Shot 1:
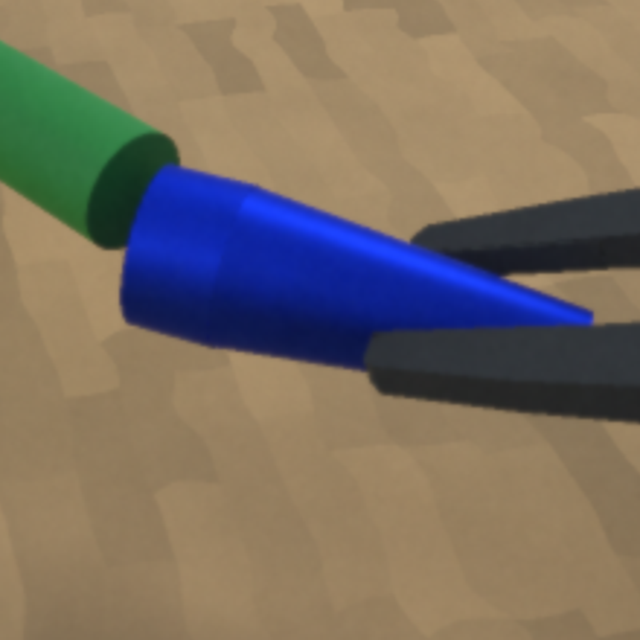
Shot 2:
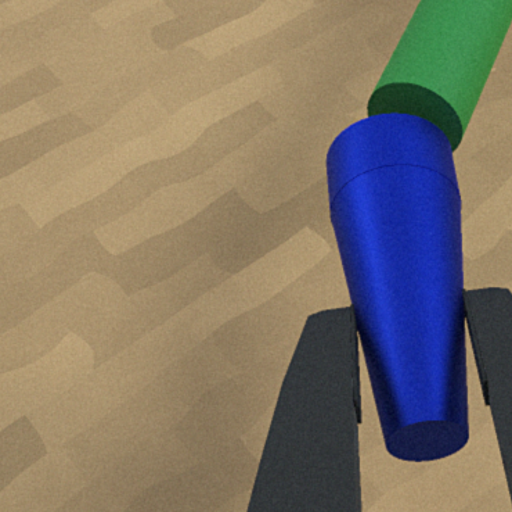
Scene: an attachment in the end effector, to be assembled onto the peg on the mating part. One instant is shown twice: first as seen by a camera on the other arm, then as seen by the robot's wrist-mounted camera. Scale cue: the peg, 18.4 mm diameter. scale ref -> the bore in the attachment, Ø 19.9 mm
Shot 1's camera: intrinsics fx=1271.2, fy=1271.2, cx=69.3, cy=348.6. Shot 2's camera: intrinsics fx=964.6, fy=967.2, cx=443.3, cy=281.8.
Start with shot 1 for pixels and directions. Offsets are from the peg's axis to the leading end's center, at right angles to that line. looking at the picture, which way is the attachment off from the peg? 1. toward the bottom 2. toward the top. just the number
1
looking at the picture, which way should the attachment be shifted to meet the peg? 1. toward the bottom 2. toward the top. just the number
2
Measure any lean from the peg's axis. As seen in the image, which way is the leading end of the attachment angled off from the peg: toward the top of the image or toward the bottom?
bottom
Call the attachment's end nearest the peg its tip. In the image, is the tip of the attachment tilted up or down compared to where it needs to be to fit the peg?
down
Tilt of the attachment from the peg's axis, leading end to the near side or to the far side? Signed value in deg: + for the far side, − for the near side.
-18
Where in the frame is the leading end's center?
(149, 244)
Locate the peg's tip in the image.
(134, 192)
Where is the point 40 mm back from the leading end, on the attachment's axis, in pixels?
(437, 320)
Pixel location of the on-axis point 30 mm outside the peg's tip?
(296, 292)
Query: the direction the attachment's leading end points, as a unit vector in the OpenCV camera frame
[-0.92, -0.27, 0.30]
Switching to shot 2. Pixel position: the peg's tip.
(414, 122)
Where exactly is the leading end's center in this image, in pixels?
(389, 159)
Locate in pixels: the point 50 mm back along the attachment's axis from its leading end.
(421, 395)
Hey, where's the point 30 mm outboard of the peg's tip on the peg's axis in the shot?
(356, 244)
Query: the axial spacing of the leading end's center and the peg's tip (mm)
6.5 mm
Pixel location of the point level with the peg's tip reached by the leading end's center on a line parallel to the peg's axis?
(400, 135)
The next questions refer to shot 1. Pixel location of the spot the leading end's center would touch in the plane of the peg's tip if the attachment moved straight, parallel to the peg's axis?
(117, 224)
